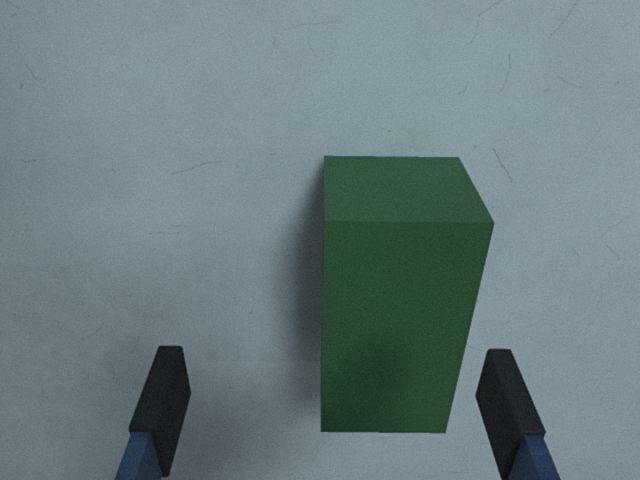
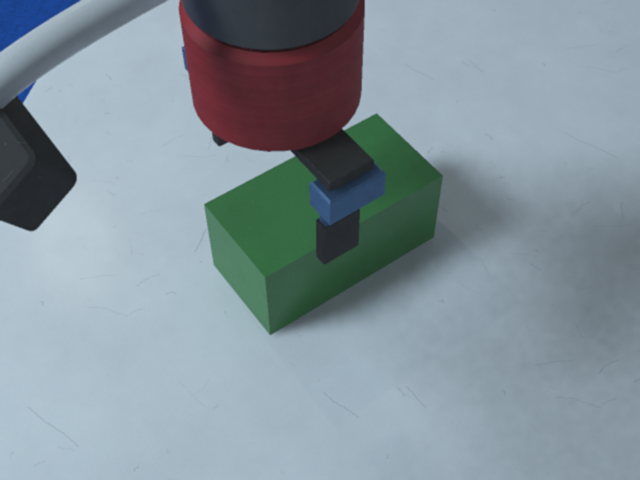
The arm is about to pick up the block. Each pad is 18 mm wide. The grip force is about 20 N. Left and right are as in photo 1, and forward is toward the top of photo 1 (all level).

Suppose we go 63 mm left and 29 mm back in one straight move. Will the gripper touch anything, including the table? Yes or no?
No
